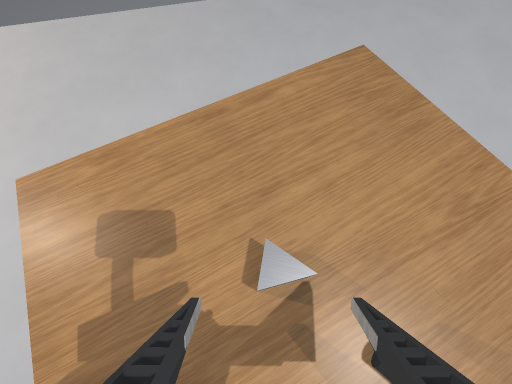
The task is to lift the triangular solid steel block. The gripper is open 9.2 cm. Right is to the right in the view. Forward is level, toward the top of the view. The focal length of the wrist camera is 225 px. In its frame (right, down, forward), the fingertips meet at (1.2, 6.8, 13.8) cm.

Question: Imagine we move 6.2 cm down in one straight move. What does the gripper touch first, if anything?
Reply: The table

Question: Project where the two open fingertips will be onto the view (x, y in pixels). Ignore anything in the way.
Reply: (217, 301) and (323, 301)

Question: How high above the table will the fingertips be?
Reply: -1.6 cm
